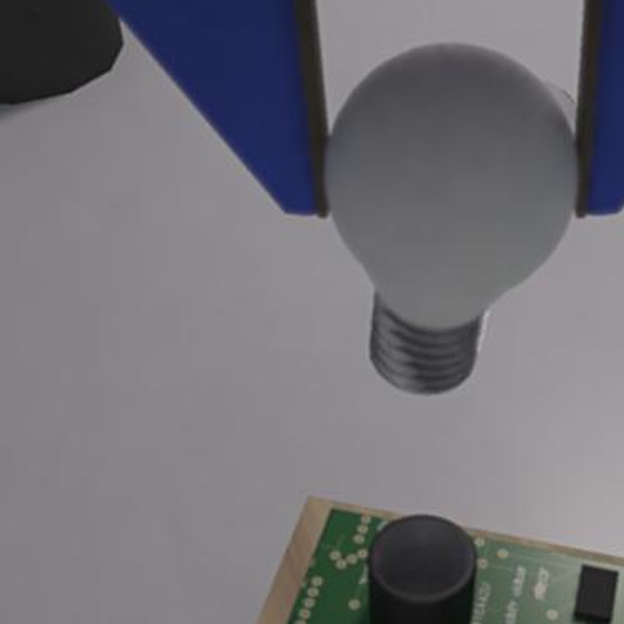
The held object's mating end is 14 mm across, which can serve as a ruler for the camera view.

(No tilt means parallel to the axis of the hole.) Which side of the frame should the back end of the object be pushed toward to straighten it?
Left
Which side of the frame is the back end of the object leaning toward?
Right
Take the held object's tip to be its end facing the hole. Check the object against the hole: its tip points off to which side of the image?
Left
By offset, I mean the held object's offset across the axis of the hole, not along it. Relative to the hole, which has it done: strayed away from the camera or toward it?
away
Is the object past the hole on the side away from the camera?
Yes
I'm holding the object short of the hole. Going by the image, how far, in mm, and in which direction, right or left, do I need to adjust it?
0.7 mm, right
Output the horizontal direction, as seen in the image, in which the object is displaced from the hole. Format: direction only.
left
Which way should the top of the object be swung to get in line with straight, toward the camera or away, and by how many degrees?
Away from the camera, 9°
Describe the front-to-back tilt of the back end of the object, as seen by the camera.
Leaning toward the camera
